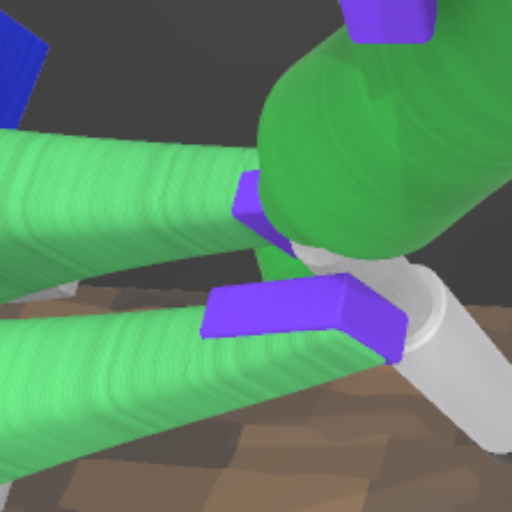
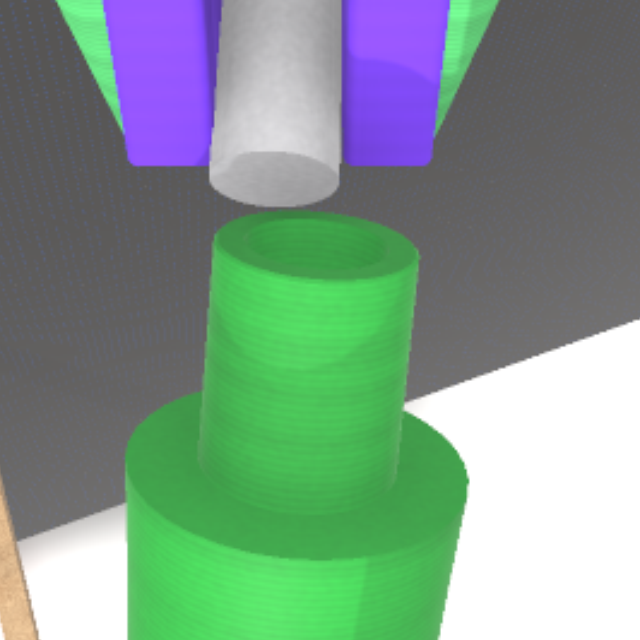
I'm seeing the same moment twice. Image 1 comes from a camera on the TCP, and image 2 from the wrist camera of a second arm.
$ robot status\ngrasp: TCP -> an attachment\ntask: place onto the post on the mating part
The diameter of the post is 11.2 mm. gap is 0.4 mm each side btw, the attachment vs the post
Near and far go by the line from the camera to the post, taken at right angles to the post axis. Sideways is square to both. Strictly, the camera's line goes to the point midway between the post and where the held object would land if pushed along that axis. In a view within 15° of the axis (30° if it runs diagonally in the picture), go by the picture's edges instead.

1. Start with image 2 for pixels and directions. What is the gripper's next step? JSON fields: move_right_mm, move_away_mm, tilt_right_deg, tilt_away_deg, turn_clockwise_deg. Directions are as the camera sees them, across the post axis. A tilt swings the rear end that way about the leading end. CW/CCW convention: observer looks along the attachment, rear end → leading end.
{"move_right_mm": -3.8, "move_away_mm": 0.2, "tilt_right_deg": 3, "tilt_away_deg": -42, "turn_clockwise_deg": 0}
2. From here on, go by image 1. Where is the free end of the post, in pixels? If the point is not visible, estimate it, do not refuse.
(327, 228)
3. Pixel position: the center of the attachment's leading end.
(317, 188)
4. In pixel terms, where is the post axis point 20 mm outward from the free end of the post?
(272, 170)
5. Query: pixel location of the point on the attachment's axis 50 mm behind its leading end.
(470, 68)
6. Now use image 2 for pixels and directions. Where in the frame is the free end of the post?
(274, 180)
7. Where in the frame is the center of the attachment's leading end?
(316, 242)
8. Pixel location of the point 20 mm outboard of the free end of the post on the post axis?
(262, 414)
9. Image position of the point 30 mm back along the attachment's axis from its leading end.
(287, 567)
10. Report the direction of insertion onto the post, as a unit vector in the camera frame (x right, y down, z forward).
[0.03, -0.86, 0.51]
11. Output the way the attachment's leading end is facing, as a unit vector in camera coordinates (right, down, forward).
[0.08, -0.98, -0.19]
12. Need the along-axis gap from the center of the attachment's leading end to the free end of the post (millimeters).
6 mm
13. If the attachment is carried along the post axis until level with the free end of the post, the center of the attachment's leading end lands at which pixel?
(318, 181)
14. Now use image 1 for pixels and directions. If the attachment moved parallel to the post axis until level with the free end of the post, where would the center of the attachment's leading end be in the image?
(331, 204)
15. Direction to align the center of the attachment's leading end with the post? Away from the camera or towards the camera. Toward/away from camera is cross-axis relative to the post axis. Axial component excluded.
towards
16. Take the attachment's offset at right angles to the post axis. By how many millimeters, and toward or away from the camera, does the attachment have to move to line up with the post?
3 mm toward the camera.
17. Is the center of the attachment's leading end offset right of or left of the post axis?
right
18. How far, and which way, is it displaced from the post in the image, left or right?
3 mm right
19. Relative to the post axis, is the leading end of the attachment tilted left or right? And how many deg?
left, 24 degrees
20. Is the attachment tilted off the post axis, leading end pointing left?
yes
